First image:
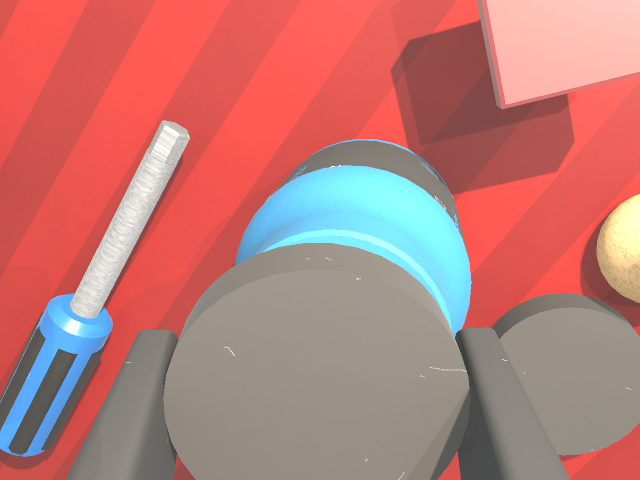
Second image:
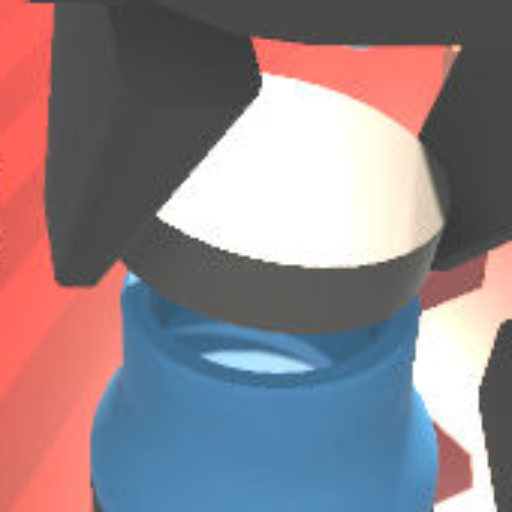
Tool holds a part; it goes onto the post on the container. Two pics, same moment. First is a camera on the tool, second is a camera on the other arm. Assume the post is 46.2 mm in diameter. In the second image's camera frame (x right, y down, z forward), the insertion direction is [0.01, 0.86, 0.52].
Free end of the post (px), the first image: [334, 341]
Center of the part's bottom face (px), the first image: [316, 371]
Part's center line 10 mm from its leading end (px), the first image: [317, 404]
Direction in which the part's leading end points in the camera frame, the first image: [-0.01, -0.35, 0.94]
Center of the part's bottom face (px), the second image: [261, 223]
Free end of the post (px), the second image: [269, 290]
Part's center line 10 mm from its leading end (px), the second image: [274, 167]
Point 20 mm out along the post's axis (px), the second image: [275, 181]
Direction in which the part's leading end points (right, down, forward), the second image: [-0.15, 0.84, 0.53]
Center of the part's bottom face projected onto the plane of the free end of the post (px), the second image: [258, 291]
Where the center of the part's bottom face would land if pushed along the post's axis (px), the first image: [326, 340]
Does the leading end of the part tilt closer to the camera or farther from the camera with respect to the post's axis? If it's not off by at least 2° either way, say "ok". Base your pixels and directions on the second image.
ok
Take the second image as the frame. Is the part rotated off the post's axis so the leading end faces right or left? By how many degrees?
Left, 9°
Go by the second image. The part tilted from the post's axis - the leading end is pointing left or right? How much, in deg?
Left, 9°
